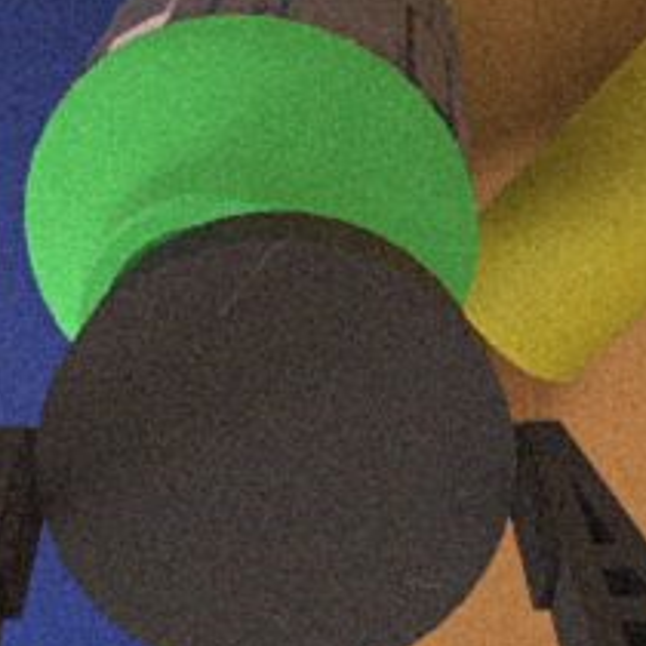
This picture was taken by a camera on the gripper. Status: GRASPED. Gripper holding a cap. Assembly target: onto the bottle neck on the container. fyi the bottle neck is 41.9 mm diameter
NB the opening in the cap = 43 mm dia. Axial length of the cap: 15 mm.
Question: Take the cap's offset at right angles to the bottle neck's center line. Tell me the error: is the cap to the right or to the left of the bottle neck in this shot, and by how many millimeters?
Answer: To the right, 8 millimeters
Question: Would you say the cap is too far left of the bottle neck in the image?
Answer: No
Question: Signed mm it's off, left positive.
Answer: -8 mm
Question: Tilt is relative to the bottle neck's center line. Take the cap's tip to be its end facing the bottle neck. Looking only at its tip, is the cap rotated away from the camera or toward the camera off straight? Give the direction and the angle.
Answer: Away from the camera, 18°
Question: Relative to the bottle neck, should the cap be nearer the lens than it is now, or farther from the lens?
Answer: Farther
